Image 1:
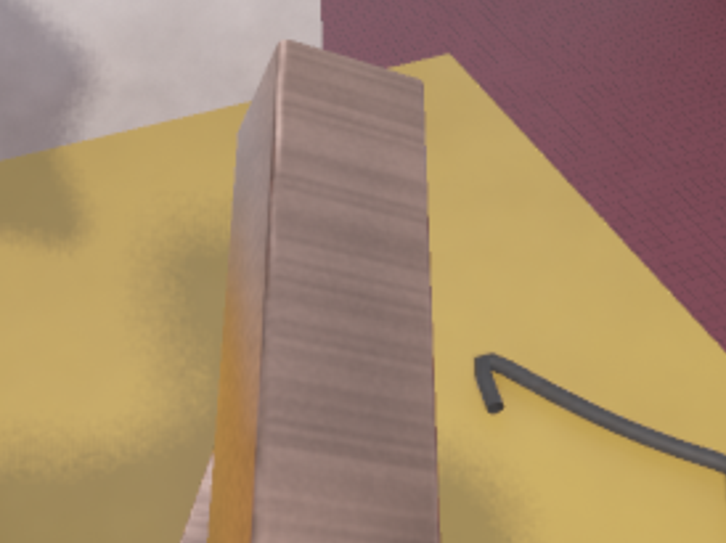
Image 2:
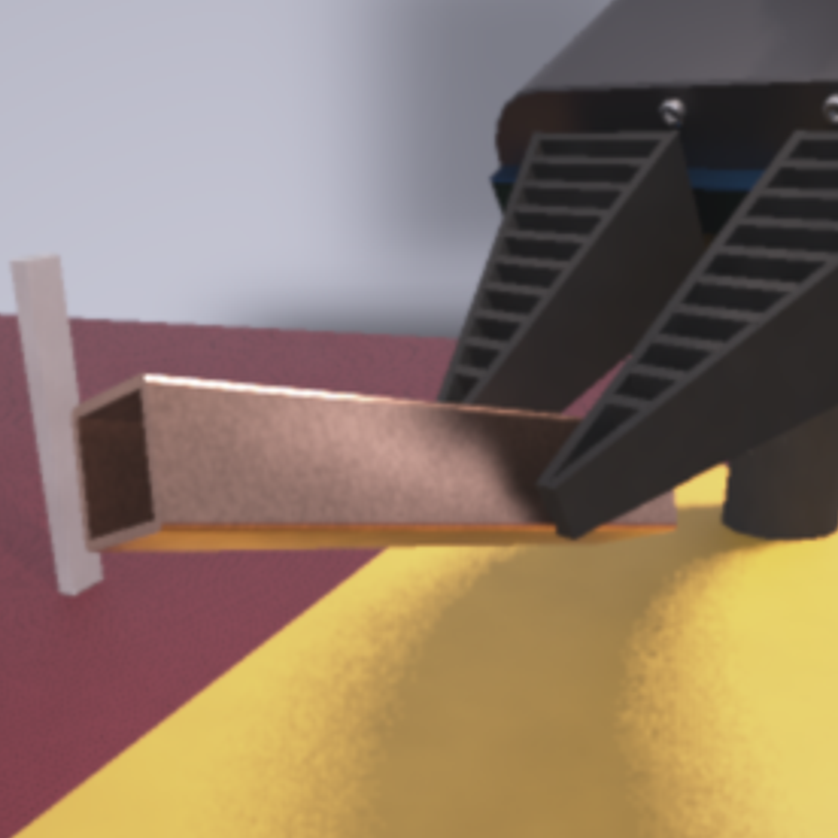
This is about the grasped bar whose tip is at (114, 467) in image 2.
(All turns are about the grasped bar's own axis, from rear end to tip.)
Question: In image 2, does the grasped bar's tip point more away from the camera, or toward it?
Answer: toward
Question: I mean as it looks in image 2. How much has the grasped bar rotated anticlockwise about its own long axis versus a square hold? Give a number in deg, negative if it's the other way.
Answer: 22
